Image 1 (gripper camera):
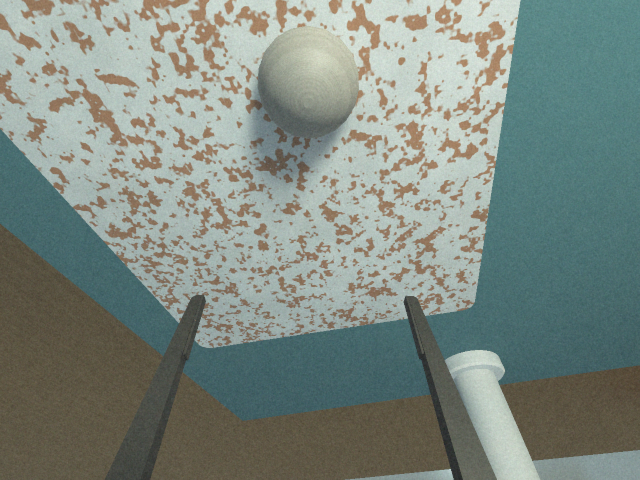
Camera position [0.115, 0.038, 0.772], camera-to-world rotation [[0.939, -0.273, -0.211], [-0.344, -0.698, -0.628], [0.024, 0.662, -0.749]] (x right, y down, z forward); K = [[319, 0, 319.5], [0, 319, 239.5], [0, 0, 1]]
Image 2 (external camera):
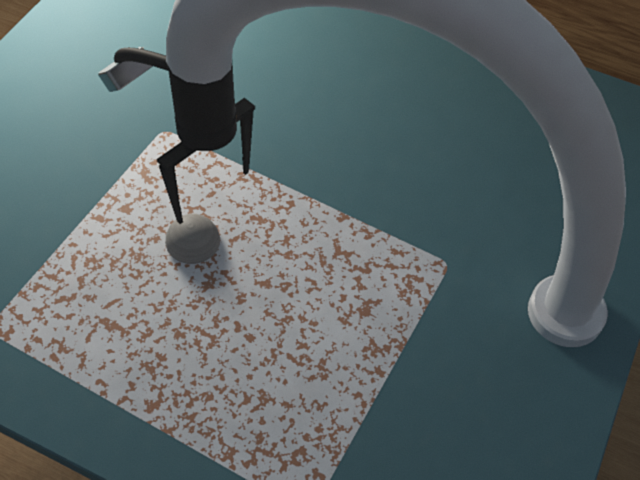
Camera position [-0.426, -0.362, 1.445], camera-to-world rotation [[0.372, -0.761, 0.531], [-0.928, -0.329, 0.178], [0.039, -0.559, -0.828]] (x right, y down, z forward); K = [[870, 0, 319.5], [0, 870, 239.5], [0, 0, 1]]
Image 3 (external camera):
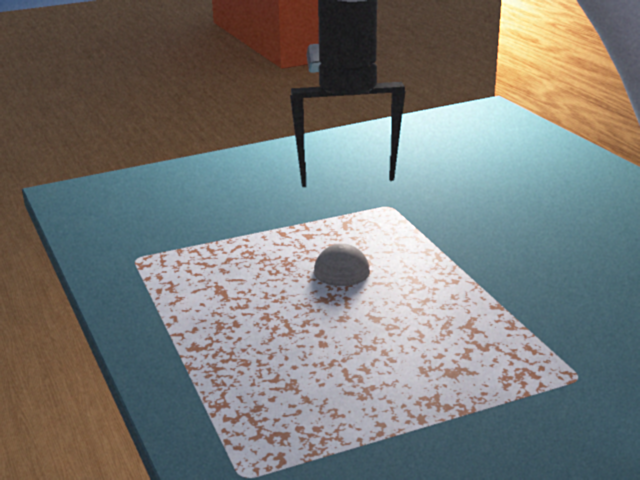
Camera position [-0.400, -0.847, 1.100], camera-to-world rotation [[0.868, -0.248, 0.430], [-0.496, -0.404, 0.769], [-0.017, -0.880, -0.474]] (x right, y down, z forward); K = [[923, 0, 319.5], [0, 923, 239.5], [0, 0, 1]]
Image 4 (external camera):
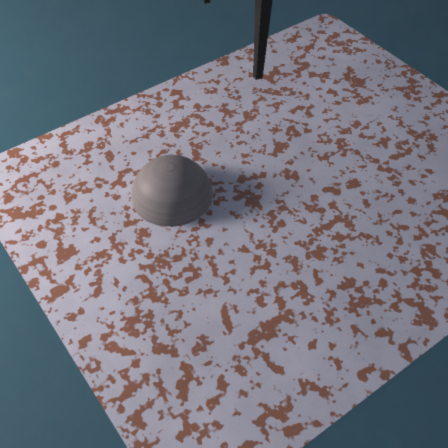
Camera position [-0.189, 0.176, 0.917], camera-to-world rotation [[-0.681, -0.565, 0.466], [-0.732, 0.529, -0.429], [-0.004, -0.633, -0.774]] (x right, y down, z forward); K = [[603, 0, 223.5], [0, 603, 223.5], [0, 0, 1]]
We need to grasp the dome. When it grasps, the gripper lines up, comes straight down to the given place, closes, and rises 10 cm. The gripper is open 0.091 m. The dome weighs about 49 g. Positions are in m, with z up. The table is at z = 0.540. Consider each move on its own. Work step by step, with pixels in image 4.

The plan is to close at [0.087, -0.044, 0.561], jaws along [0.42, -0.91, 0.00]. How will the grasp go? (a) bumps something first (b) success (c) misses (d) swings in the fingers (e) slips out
Open fingertips: [170, 206] and [215, 132]
Their height above the table: 0.021 m
Way in: clear.
The fingers overlap it by 0.011 m from their tips.
They meet a corner or a slope.
That's too steep for friction to hold.
Answer: e

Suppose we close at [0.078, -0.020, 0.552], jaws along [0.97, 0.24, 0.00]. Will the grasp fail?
Open fingertips: [135, 173] and [225, 218]
Their height above the table: 0.012 m
Way in: clear.
The fingers overlap it by 0.022 m from their tips.
Width at the pads: 0.061 m
Once gripped, the pads press on it about 25° from head-on.
Weight: about 49 g
Center of mass: [171, 184], 0.005 m horizontally from the middle of where it's gripped
The pads can hold that.
Answer: No
